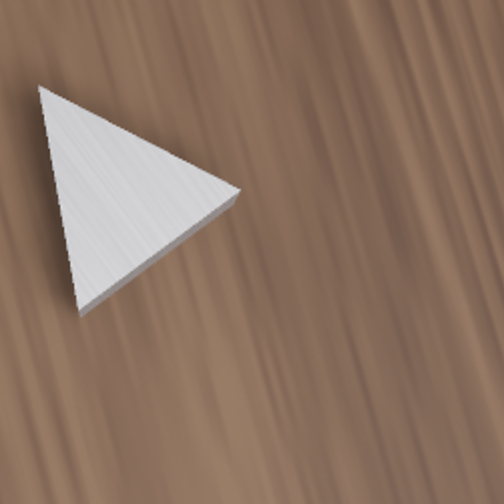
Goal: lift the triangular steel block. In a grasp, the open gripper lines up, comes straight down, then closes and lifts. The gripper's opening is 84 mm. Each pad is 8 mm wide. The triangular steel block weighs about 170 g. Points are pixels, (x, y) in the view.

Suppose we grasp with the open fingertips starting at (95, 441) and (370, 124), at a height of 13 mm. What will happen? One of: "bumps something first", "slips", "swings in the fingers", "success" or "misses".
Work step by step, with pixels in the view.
Way in: clear.
Between the pads: nothing. They close 6 mm to the side of it.
Answer: misses
